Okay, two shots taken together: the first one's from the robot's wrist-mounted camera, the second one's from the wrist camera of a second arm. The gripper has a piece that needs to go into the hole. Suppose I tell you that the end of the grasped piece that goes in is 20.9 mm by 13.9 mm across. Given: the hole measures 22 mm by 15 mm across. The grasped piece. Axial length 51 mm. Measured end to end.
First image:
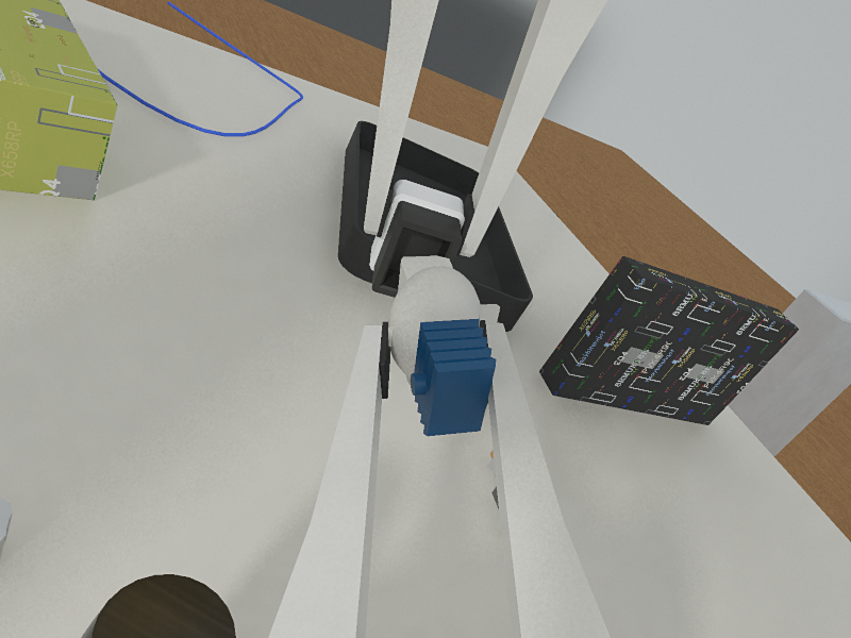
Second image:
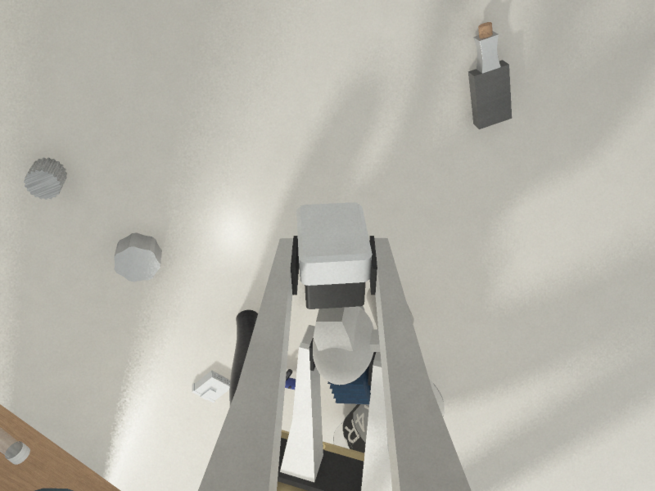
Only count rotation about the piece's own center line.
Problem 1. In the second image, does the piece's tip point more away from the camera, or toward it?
Toward
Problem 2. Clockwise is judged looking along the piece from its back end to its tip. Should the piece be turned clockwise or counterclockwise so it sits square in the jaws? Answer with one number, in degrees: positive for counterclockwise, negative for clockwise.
7
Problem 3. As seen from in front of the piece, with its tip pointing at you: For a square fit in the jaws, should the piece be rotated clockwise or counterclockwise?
Clockwise
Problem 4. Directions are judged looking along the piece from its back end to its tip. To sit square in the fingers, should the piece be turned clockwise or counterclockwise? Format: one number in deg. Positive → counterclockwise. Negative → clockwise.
7
